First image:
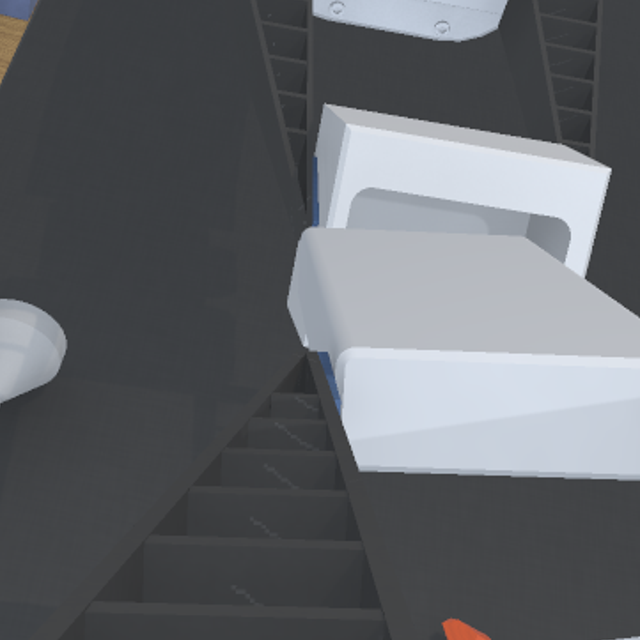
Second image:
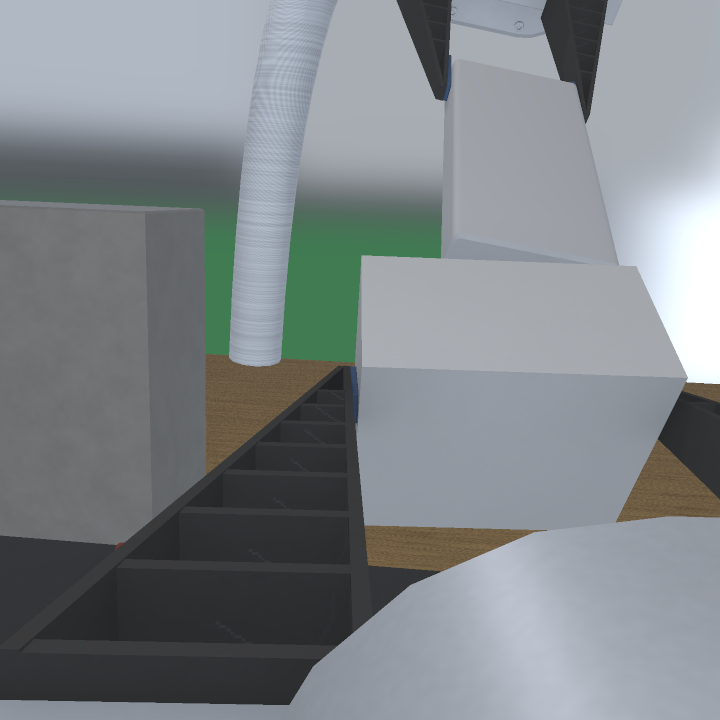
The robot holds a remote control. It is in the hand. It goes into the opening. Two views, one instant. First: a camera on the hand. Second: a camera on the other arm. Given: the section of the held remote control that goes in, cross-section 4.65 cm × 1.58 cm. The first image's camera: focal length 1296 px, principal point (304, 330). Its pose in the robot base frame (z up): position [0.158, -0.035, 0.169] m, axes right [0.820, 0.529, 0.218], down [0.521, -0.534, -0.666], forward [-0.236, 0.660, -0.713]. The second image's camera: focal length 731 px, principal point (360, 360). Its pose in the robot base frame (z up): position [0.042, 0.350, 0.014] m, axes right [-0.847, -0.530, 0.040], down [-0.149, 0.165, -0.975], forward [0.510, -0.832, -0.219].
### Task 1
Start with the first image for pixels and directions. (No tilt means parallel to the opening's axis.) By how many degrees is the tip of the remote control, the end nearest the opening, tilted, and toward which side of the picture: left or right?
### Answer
4° to the right

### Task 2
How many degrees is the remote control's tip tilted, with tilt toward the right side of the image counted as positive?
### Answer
4°

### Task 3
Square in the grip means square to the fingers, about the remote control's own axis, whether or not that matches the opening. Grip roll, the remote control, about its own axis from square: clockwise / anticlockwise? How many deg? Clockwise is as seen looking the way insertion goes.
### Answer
0°

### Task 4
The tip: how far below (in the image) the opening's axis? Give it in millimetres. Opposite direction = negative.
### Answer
-2

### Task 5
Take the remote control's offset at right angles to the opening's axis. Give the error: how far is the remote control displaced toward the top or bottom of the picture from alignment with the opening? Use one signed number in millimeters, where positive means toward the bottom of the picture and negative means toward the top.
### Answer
-2 mm

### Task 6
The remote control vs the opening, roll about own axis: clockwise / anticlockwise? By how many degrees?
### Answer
7° anticlockwise

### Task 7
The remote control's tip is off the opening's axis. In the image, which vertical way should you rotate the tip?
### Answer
Up

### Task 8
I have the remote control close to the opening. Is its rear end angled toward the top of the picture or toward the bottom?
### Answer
Top

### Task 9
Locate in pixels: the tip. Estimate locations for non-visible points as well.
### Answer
(414, 269)

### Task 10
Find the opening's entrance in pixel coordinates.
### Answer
(456, 247)

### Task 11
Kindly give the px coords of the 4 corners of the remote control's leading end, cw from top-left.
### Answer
(306, 231), (525, 240), (519, 306), (302, 298)

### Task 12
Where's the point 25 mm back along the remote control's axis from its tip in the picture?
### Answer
(431, 292)

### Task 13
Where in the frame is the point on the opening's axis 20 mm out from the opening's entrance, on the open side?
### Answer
(478, 268)

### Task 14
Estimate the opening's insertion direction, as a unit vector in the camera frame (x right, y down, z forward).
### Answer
[-0.12, -0.29, 0.95]

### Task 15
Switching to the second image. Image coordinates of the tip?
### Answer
(529, 273)

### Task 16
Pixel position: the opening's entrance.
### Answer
(485, 334)

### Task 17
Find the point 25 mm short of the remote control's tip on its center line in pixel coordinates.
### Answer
(523, 218)

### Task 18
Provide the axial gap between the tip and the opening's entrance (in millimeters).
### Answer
27

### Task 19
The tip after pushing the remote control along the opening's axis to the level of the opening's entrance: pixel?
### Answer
(547, 339)

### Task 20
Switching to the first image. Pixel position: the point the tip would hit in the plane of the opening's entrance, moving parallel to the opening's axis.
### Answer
(389, 239)
